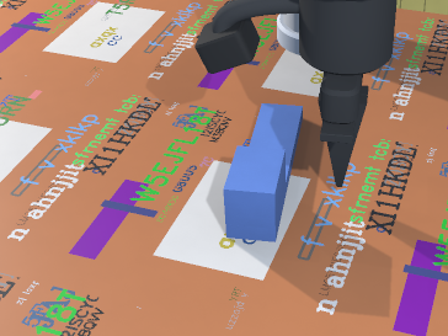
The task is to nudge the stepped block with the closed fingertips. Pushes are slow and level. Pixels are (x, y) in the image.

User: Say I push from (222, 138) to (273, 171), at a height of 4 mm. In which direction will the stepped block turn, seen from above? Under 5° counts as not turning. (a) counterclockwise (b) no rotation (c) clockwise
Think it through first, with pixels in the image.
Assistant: In the image, it goes mostly right.
The center of mass is at (262, 174). Projected to the push's height, it's at (263, 186).
The push's line passes above the center of mass.
Pushing right, above the center of mass, turns it clockwise.
Answer: c
